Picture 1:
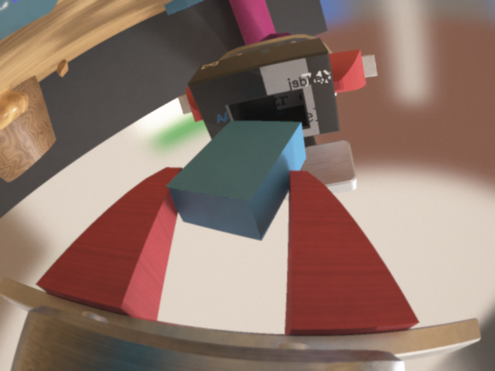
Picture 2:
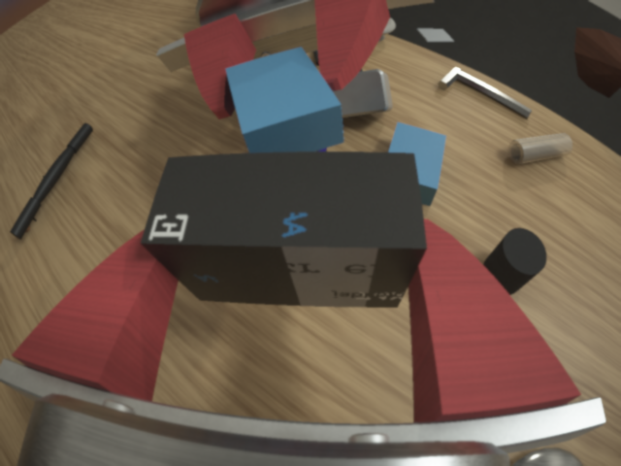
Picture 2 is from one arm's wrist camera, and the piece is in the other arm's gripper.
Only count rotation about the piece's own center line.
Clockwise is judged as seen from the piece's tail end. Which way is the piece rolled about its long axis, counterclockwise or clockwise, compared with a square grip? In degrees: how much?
11.6 degrees counterclockwise
